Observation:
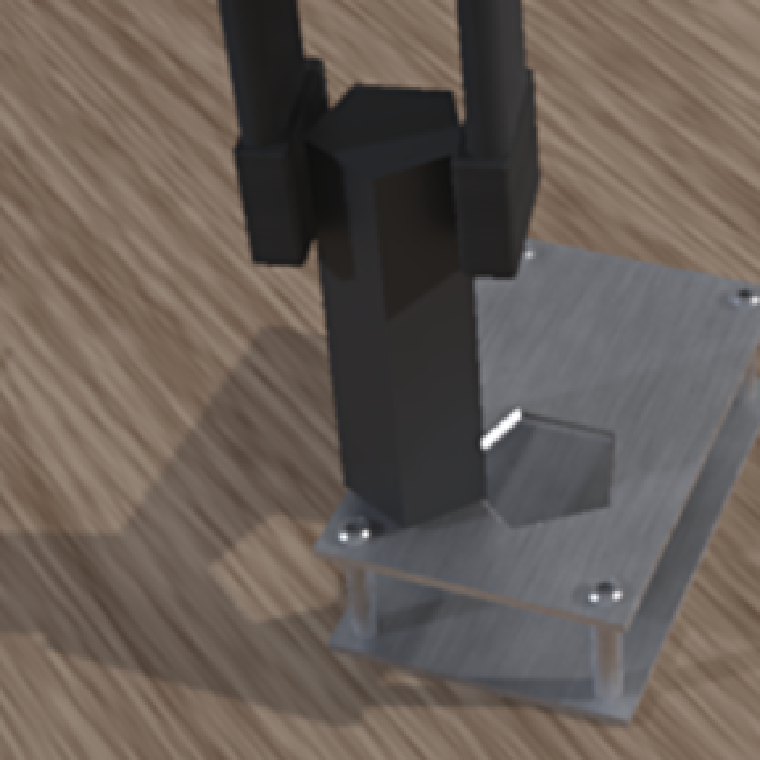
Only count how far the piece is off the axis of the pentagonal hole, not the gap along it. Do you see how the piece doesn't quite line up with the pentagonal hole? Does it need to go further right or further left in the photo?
It needs to go further right.

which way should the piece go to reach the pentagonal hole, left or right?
right

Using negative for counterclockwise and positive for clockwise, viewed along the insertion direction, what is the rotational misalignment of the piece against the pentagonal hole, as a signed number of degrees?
-12°
